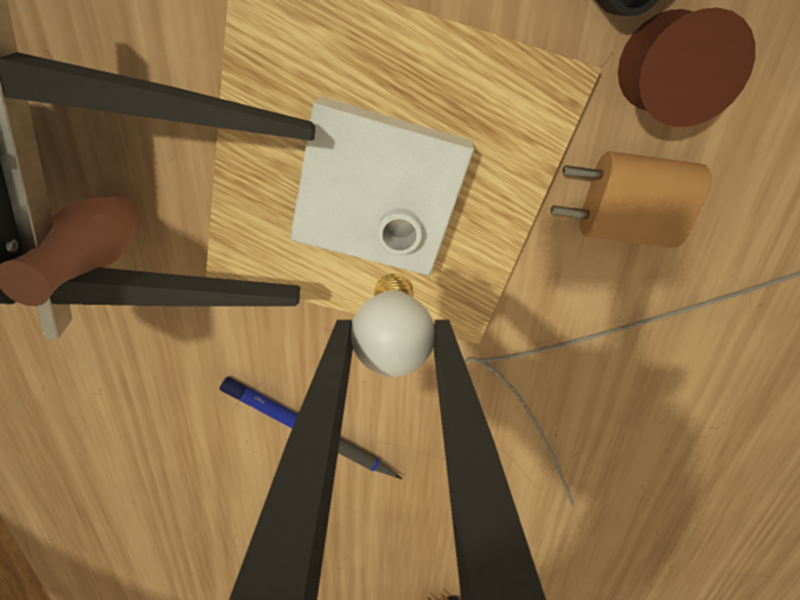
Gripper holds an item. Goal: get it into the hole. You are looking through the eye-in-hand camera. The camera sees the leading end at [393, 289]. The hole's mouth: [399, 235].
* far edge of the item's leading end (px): [392, 306]
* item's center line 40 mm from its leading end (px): [392, 353]
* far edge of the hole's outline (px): [398, 250]
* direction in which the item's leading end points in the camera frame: [0.00, -0.46, 0.89]
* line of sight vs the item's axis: 27°
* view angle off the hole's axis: 24°
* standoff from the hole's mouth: 47.2 mm
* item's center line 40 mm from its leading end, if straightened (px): [387, 359]
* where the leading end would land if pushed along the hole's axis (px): [398, 235]
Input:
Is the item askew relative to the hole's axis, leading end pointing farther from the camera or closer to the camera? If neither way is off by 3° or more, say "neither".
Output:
farther
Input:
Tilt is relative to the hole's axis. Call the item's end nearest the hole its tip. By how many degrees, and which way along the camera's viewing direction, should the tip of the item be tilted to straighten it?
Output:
4° toward the camera
